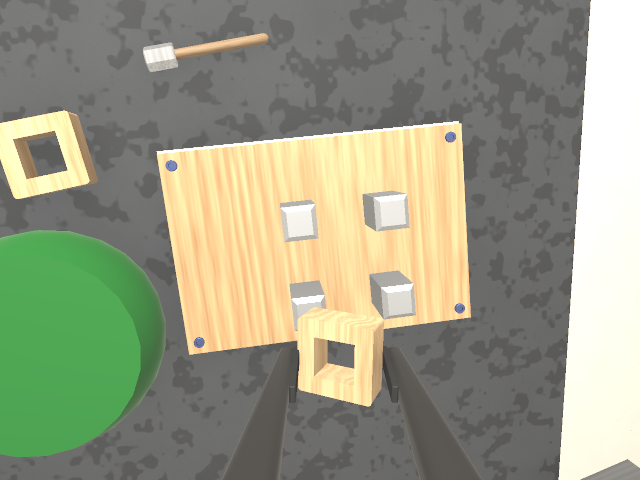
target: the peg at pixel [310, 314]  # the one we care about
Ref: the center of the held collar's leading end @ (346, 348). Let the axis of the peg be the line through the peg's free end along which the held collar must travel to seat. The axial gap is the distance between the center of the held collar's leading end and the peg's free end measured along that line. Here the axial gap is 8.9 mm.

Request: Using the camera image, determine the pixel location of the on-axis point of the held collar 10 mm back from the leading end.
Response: (336, 358)
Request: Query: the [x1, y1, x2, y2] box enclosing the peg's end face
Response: [296, 301, 323, 327]
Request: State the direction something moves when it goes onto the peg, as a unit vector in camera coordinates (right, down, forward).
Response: [-0.09, -0.17, 0.98]
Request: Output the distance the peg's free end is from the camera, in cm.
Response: 19.0 cm
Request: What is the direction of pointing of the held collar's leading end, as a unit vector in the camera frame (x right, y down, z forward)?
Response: [0.41, -0.20, 0.89]
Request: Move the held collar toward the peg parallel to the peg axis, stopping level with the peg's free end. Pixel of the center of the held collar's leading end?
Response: (343, 339)
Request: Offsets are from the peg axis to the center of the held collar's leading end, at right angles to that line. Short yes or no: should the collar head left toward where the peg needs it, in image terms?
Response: Yes
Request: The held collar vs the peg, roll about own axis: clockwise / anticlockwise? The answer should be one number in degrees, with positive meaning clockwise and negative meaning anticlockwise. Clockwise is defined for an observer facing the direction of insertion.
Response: 6.8
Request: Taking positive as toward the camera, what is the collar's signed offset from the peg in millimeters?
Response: -14.4 mm
